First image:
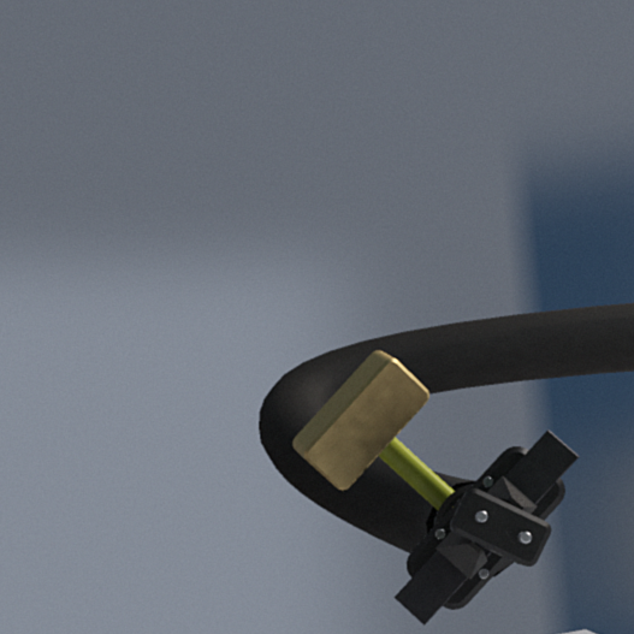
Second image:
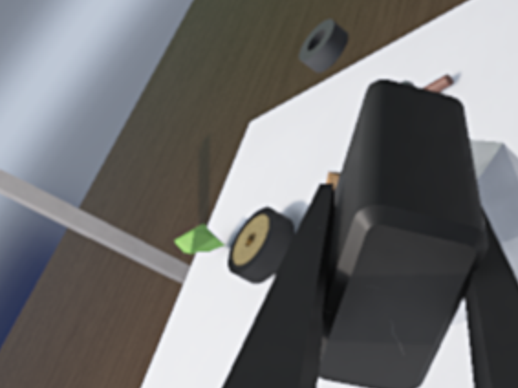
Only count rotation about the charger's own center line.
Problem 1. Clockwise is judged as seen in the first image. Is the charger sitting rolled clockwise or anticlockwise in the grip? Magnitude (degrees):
Anticlockwise, 16 deg
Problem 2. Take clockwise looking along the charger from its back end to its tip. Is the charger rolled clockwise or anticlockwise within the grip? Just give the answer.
Clockwise
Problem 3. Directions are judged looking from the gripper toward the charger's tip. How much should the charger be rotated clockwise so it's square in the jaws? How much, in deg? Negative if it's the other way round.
-16
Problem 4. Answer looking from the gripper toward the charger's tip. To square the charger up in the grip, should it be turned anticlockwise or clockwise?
Anticlockwise
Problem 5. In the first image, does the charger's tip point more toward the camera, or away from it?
Toward
